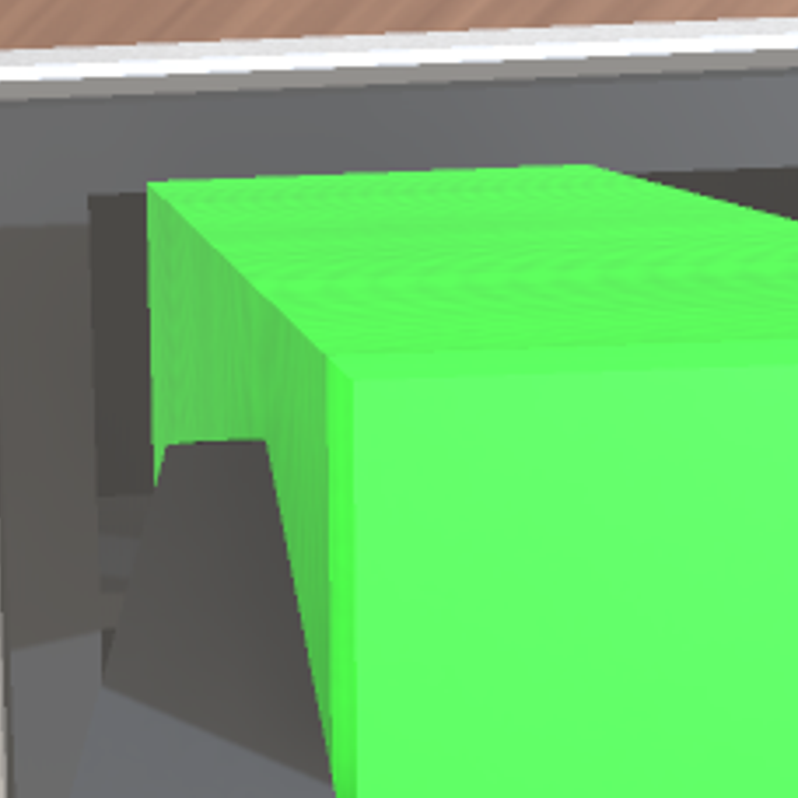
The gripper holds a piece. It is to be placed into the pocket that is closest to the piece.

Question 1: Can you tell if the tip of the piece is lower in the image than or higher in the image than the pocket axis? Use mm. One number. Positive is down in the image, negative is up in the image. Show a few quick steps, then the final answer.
Leading end at (365, 385), pocket at (298, 389)
Gap along the axis ≈ 14.7 mm
Pushed straight in, it lands at (331, 352)
Its miss has a component of 36.9 px up in the image
Scale that way ≈ 10.76 px/mm
Offset = 36.9 / 10.76 = 3.4 mm
Final answer: -3.4

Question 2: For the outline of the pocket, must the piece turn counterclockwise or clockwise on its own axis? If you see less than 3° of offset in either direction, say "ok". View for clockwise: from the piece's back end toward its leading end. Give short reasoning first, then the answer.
Across its leading end, its midline runs from (161, 392) to (570, 377)
Matched to the pocket, that would run from (161, 392) to (570, 377)
So it's rolled about 0°
Final answer: ok

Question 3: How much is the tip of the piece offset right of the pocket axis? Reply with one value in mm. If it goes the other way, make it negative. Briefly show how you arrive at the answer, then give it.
Leading end at (365, 385), pocket at (298, 389)
Gap along the axis ≈ 14.7 mm
Pushed straight in, it lands at (331, 352)
Its miss has a component of 31.4 px right
Scale that way ≈ 11.01 px/mm
Offset = 31.4 / 11.01 = 2.9 mm
Final answer: 2.9

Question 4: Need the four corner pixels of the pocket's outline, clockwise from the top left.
(87, 194), (504, 178), (504, 580), (99, 593)

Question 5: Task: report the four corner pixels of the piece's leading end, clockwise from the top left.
(156, 191), (571, 174), (569, 575), (166, 588)

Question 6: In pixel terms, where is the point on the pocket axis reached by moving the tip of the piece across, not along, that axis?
(329, 425)
